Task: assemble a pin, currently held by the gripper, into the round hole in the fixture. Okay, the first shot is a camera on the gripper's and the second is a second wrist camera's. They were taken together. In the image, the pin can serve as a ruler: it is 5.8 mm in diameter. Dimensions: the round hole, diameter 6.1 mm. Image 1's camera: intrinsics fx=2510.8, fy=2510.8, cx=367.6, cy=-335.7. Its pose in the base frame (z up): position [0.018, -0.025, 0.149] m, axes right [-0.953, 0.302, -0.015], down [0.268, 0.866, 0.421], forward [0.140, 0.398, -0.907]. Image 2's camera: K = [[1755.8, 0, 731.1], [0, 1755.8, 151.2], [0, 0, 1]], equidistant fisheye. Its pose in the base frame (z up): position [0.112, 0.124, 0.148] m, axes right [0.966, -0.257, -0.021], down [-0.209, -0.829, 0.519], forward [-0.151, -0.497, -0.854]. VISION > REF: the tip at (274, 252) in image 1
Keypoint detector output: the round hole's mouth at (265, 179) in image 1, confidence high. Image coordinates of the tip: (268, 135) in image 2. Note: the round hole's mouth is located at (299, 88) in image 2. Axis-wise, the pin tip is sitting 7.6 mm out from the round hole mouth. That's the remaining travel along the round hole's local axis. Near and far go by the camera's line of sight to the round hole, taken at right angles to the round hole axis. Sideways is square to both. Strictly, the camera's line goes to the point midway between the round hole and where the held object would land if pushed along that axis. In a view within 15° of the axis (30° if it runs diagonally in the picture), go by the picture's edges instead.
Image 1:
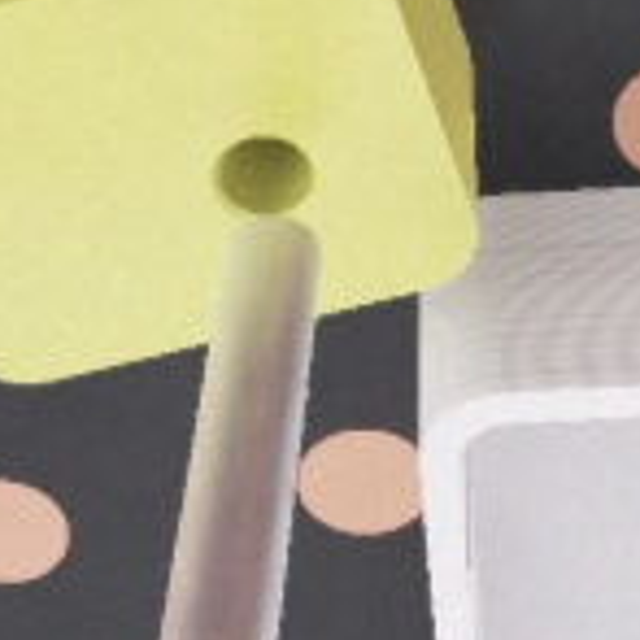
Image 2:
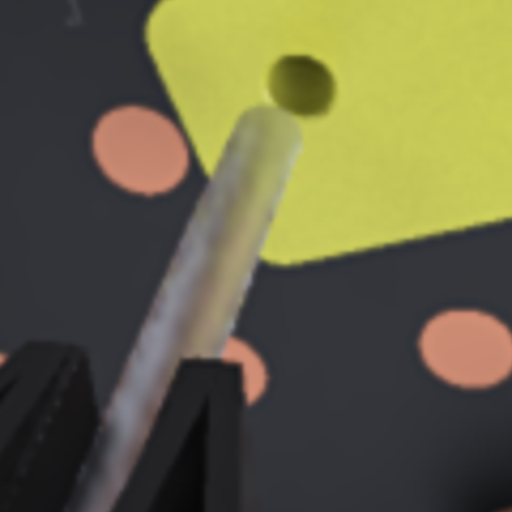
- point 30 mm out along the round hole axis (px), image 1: (235, 528)
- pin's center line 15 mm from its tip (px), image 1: (248, 436)
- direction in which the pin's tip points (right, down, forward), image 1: [0.06, -0.47, 0.88]
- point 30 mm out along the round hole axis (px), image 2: (206, 291)
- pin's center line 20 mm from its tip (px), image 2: (214, 263)
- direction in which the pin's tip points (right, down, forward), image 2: [-0.03, -0.47, 0.88]
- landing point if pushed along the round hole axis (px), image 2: (289, 90)
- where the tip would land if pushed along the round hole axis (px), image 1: (280, 175)
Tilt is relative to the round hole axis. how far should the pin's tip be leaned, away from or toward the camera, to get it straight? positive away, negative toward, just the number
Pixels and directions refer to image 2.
-4°
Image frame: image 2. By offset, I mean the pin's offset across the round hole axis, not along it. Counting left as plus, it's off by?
1 mm
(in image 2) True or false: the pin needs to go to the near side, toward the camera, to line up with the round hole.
True
